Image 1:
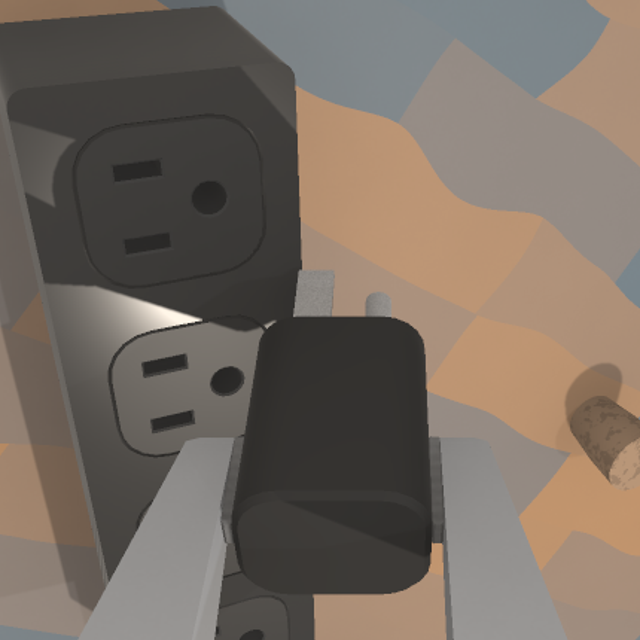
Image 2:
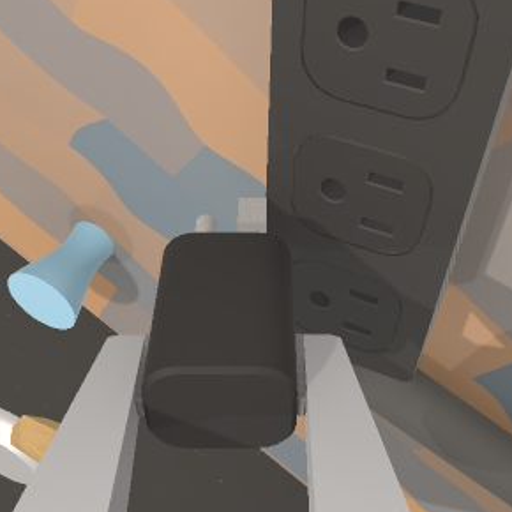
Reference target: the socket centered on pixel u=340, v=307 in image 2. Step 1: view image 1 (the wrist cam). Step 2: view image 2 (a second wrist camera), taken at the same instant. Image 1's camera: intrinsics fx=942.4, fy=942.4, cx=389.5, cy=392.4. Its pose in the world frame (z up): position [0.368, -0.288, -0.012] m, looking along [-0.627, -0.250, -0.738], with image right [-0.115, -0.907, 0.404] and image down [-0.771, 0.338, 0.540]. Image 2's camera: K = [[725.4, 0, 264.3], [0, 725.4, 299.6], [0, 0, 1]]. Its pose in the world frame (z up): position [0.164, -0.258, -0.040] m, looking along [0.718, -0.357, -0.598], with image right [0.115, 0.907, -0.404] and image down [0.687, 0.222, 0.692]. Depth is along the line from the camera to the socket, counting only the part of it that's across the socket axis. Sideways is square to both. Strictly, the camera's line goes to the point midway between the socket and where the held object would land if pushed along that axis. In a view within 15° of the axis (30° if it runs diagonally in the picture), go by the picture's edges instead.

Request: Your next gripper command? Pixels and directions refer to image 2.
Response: Swing the held item's tail end 20° left and 15° away from the camera, pivoting on its tip. Roll it 3° clockwise, as seen from its tail end. Shift the held item 33.7 mm right and 12.4 mm away from the camera. Then guide it straight in.
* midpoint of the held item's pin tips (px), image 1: [346, 300]
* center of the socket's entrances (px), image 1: [174, 204]
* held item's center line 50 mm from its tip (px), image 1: [334, 509]
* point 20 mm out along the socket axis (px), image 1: [206, 257]
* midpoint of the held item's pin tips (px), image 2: [231, 221]
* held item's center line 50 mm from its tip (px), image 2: [222, 382]
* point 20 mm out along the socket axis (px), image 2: [311, 366]
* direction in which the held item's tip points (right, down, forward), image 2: [0.00, -0.68, 0.73]
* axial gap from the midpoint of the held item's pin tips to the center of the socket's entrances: 4.0 mm
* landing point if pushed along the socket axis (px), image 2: [238, 210]
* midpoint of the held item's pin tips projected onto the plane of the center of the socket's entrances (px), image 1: [338, 290]
